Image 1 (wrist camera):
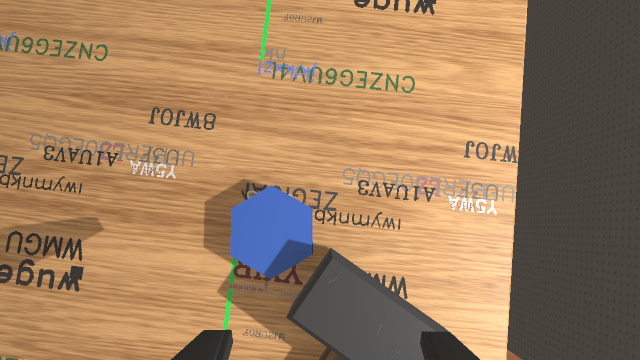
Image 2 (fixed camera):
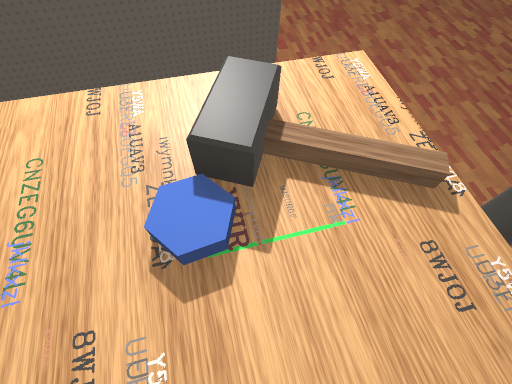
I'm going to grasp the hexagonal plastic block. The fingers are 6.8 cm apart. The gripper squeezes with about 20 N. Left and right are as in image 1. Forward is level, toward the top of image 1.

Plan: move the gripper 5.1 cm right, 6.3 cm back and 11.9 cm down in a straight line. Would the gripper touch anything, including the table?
No
